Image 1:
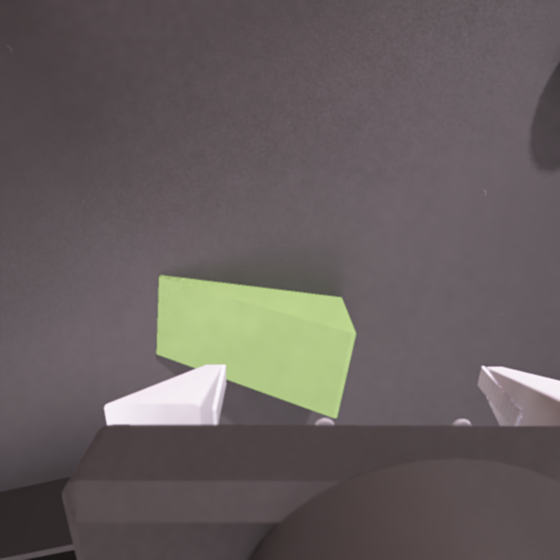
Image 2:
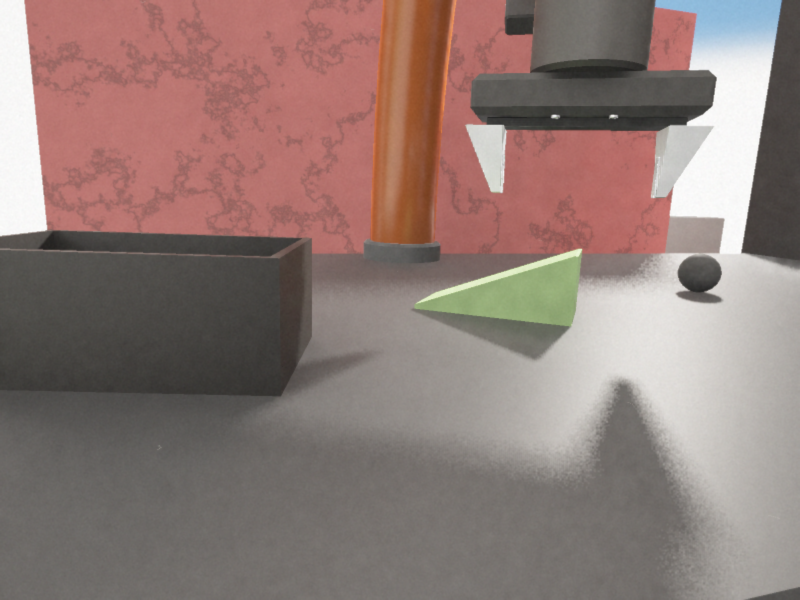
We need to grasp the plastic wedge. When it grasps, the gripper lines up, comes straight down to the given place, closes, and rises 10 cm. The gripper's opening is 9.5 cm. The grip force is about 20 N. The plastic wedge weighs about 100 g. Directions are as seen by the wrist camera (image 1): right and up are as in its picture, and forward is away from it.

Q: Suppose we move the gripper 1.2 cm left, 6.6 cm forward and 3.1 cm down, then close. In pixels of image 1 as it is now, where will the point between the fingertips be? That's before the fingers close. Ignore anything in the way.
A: [308, 403]

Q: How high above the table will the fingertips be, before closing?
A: 2.7 cm

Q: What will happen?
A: It slips out as the fingers close.
